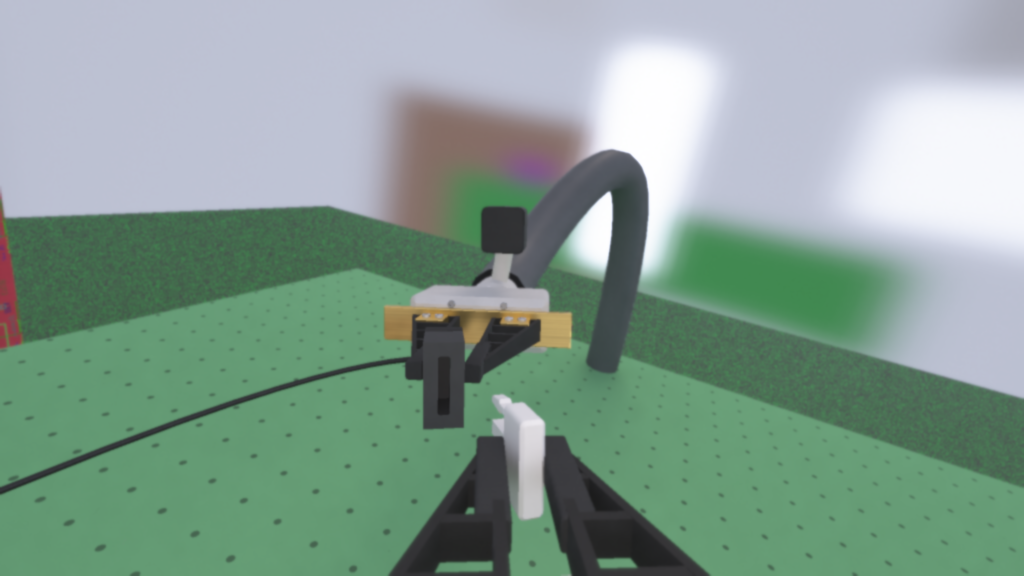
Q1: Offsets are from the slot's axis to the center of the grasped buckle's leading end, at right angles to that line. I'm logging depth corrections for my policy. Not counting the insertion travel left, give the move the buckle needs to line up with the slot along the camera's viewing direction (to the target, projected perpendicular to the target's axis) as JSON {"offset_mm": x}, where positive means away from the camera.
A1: {"offset_mm": -6.9}

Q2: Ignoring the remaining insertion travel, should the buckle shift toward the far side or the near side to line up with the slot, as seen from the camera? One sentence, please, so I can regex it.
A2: It should shift toward the near side.

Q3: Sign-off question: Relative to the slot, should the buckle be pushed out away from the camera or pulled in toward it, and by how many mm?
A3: In toward the camera, 6.9 mm

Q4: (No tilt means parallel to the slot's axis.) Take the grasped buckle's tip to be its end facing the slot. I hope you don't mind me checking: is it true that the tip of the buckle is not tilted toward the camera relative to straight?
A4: Yes

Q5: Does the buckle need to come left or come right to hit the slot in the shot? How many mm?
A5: Left, 16.8 mm

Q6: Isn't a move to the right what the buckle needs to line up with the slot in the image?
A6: No

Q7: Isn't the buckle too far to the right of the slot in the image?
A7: Yes

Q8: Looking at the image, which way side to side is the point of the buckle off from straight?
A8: Left

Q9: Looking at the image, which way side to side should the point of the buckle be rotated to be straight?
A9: Right
